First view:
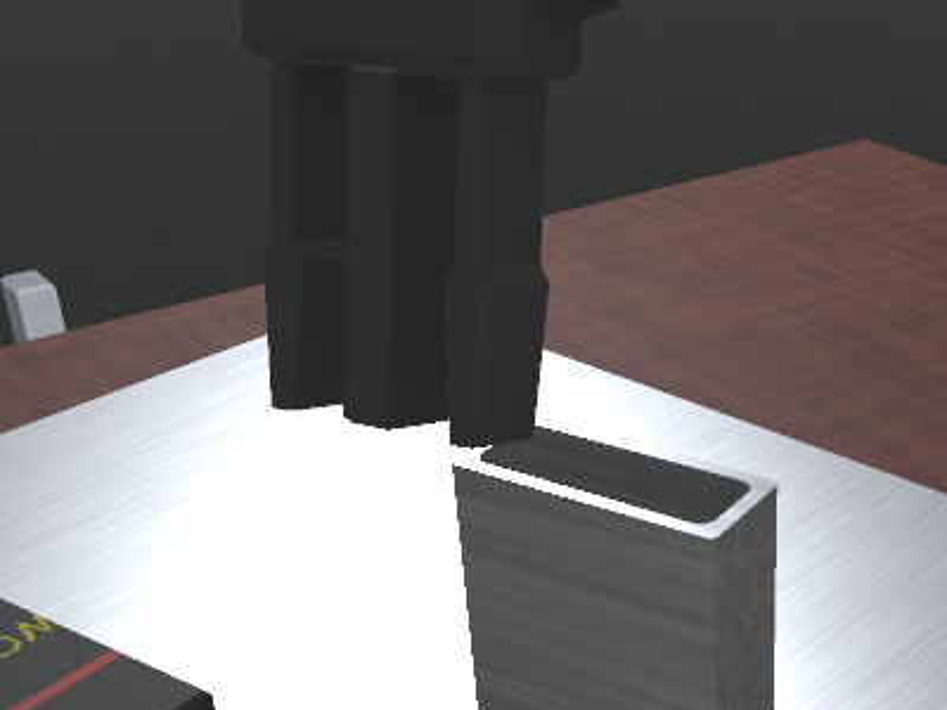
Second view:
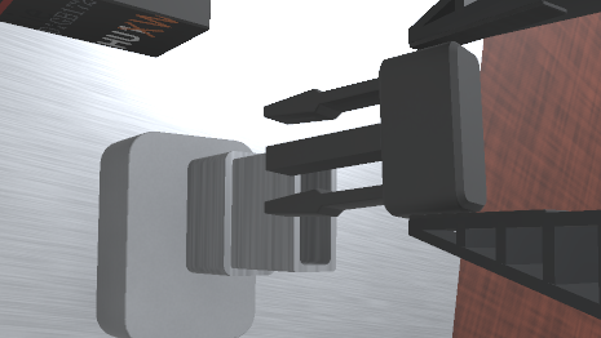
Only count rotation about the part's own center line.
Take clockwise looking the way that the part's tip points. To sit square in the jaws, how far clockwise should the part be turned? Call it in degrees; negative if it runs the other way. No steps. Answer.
-3.4
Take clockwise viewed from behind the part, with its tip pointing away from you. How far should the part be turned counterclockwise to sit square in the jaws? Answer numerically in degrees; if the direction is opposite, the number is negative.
3.4
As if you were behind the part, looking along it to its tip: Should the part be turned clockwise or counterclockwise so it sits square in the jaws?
Counterclockwise
